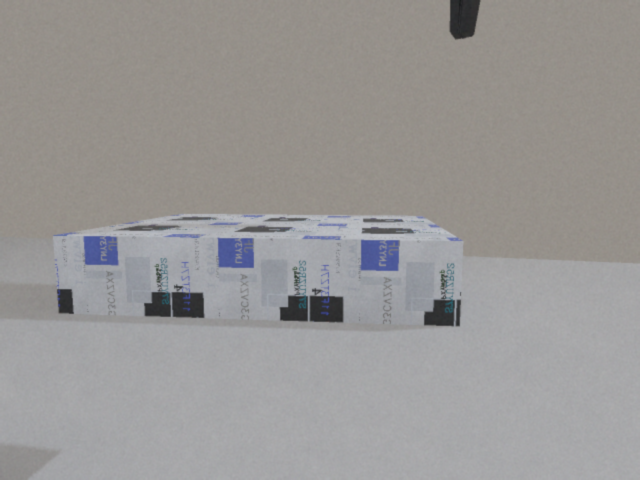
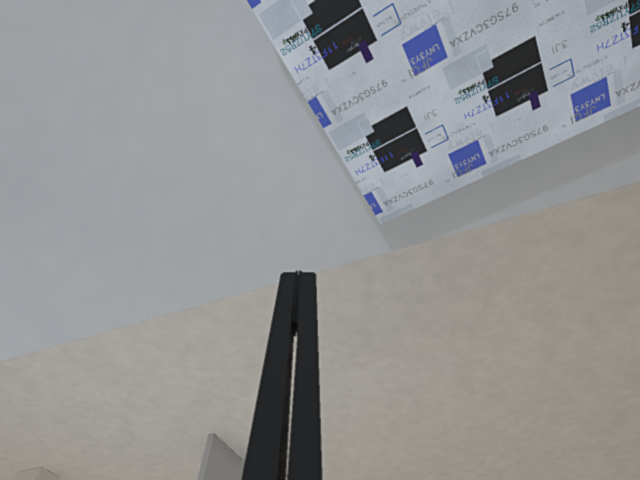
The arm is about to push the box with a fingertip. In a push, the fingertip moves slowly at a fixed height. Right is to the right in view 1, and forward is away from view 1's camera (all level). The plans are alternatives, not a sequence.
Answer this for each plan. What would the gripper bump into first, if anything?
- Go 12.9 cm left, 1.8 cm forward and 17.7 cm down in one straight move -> The box
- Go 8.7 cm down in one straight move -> Nothing
